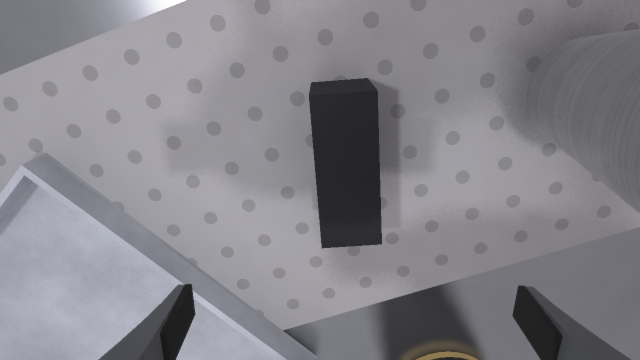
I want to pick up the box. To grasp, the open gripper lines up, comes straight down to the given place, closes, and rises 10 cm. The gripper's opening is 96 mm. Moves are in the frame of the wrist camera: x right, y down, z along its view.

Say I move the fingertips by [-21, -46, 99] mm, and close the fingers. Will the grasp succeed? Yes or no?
Yes

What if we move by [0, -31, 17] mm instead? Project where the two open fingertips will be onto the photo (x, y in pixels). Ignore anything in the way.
[208, 194] and [492, 195]

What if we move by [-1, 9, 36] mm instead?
[218, 295] and [468, 296]

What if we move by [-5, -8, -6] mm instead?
[170, 275] and [505, 276]

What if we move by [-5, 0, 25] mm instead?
[202, 279] and [469, 280]

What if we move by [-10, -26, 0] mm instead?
[161, 211] and [481, 212]

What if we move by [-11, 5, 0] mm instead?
[156, 314] and [477, 316]
